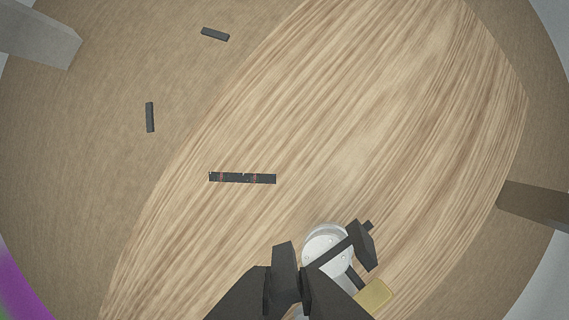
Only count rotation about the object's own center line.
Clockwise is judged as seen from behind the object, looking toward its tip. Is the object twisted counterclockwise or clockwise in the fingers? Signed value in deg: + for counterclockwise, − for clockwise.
22
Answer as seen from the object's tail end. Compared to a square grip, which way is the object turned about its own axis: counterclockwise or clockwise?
Counterclockwise
